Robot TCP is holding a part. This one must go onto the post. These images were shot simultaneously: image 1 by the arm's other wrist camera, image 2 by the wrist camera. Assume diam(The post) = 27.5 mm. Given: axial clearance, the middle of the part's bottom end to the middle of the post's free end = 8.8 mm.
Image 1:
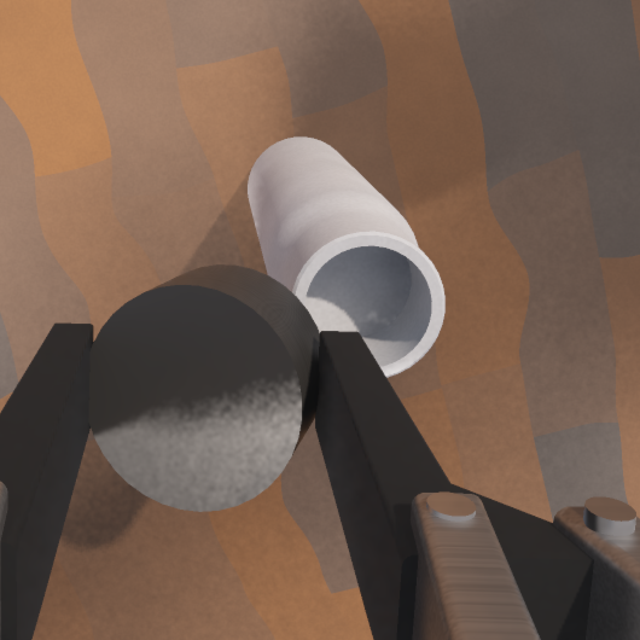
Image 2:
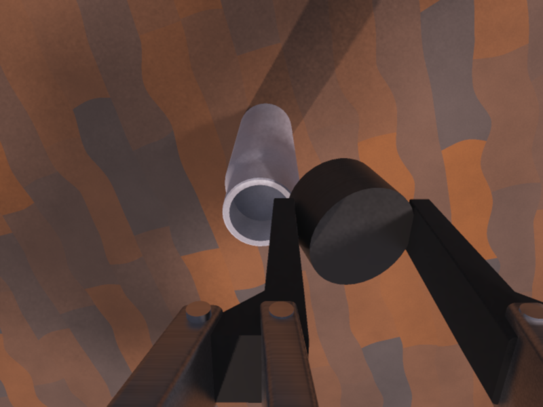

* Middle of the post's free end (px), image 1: (368, 307)
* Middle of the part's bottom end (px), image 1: (227, 363)
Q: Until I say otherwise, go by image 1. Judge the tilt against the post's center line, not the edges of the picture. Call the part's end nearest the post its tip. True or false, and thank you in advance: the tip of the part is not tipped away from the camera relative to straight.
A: False
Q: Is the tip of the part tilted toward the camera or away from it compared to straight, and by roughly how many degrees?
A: Away from the camera, 11.1°
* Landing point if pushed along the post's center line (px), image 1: (226, 346)
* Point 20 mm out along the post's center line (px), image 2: (258, 240)
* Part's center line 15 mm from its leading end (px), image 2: (353, 227)
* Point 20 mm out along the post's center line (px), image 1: (390, 346)
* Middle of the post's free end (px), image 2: (260, 213)
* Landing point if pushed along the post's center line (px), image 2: (330, 194)
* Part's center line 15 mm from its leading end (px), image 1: (201, 387)
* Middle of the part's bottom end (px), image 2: (333, 204)
